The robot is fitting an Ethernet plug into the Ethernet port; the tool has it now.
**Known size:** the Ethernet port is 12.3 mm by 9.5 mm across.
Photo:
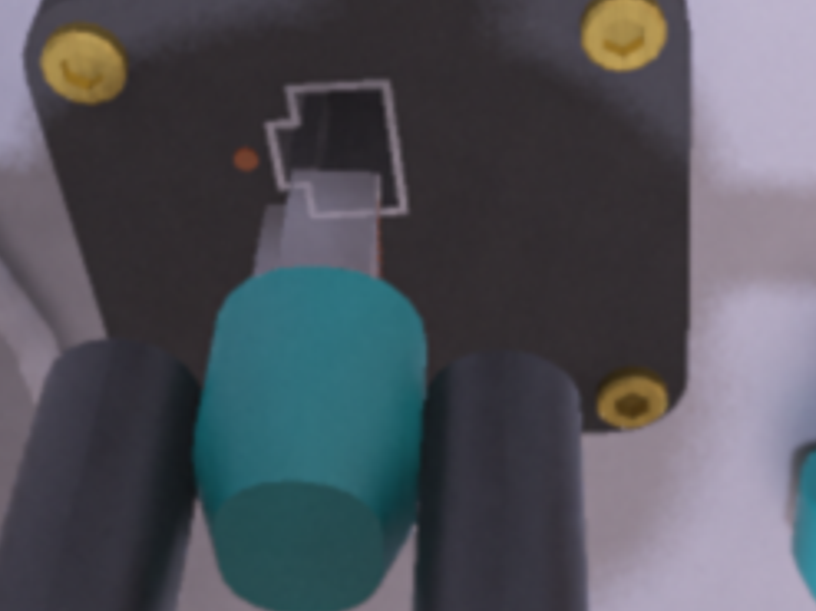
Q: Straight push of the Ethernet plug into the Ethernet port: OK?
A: No. Twist the Ethernet plug 6° counterclockwise, as seen from its back end. Then guide it straight in.
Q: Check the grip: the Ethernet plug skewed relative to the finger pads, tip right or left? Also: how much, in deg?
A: 0°
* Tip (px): [338, 229]
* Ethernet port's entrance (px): [348, 151]
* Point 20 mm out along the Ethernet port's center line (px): [329, 307]
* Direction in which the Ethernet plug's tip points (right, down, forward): [0.01, -0.69, 0.73]
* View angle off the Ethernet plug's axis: 38°
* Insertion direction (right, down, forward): [0.01, -0.69, 0.73]
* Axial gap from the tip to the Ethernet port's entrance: 11.0 mm
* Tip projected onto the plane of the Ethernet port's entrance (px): [348, 148]
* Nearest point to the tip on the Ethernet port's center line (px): [338, 232]
